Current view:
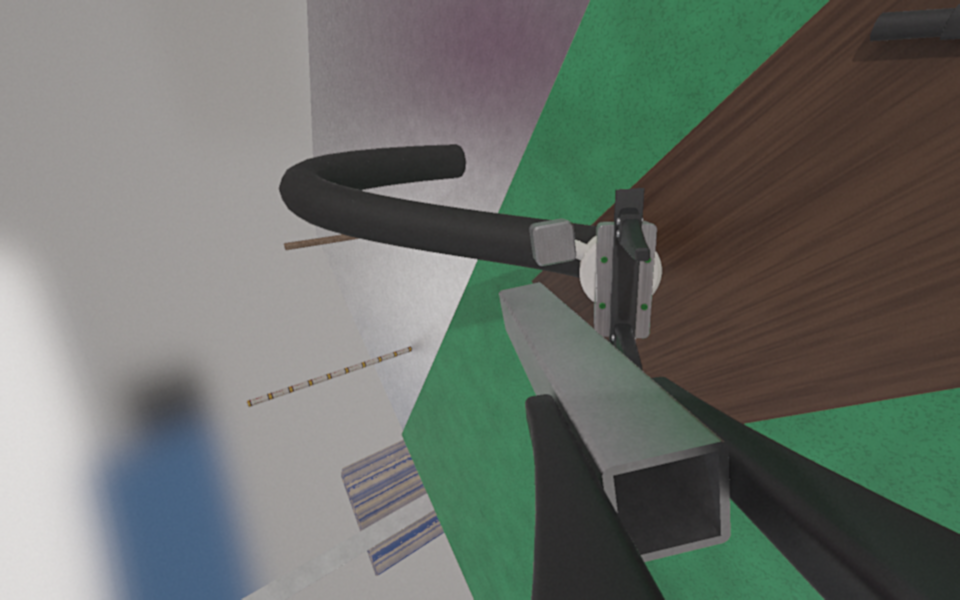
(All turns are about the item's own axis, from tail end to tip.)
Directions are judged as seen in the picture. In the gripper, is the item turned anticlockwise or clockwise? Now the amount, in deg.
Anticlockwise, 5°
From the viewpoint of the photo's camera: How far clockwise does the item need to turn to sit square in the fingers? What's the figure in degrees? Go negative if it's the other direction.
5
